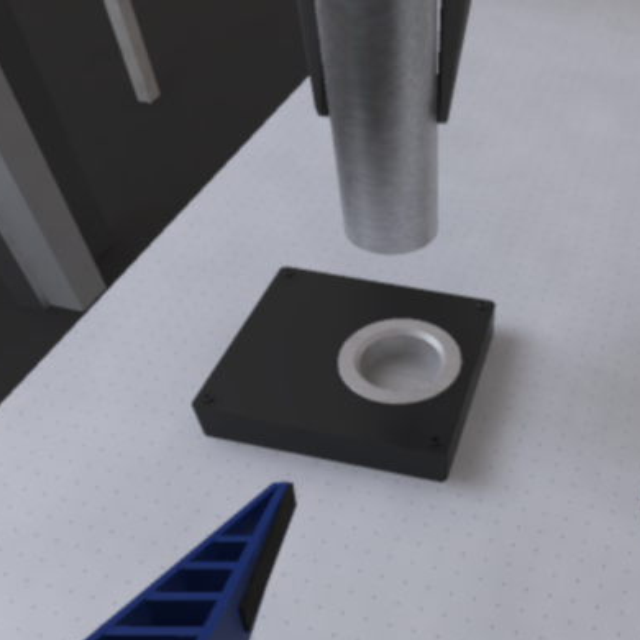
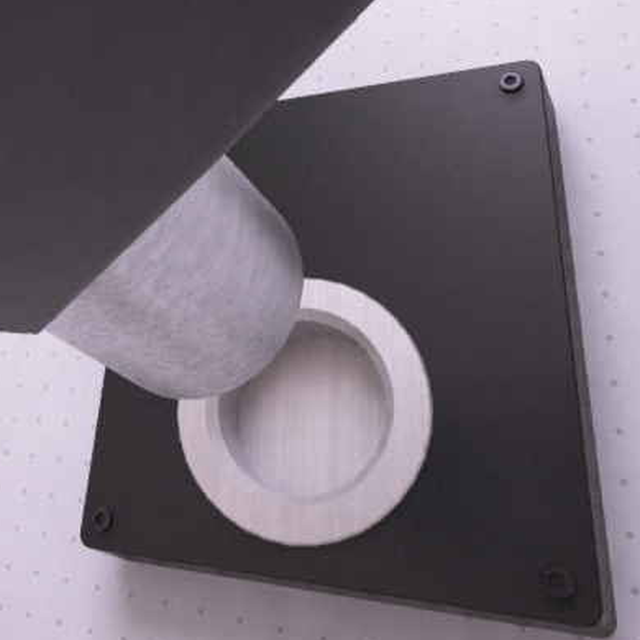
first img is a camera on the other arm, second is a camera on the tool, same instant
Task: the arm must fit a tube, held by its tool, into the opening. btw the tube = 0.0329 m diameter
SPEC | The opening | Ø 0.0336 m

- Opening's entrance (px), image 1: (400, 358)
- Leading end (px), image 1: (391, 226)
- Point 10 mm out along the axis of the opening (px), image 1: (398, 339)
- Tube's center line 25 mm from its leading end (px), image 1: (386, 156)
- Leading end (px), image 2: (195, 287)
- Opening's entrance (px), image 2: (293, 401)
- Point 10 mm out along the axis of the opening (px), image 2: (273, 386)
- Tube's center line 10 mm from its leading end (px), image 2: (163, 261)
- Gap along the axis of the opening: 55.3 mm
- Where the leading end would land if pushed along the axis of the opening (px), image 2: (324, 393)
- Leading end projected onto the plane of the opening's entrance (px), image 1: (400, 348)
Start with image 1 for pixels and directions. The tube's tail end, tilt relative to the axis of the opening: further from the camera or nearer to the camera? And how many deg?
0 deg
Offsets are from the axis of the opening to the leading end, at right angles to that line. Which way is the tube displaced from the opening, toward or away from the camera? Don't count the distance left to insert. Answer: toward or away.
away
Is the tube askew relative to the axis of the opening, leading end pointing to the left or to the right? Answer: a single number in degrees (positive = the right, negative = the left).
0
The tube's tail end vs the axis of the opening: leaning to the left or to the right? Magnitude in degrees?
0 deg
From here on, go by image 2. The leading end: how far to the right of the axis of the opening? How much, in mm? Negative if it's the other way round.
6.2
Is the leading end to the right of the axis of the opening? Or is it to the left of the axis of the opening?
Right
